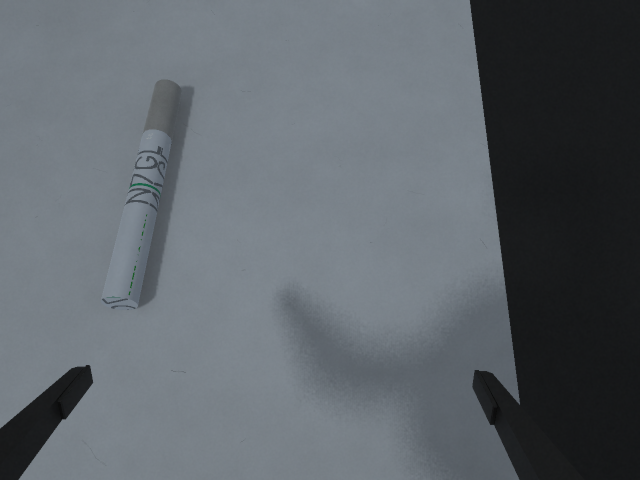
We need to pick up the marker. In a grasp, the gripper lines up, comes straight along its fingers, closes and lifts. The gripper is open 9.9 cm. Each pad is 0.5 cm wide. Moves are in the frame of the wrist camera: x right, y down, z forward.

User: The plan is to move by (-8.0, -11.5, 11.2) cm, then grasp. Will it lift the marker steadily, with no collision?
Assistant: No

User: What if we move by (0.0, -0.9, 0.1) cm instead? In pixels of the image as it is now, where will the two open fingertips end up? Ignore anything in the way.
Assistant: (93, 336) and (472, 340)

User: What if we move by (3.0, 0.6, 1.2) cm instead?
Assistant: (217, 383) and (563, 387)

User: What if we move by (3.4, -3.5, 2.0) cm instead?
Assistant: (238, 238) and (565, 241)

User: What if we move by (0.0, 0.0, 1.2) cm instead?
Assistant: (113, 361) and (458, 365)

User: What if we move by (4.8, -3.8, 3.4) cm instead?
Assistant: (287, 229) and (583, 232)

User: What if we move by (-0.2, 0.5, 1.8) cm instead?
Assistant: (116, 373) and (447, 377)

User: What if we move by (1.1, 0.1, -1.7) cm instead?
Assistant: (104, 398) and (549, 404)
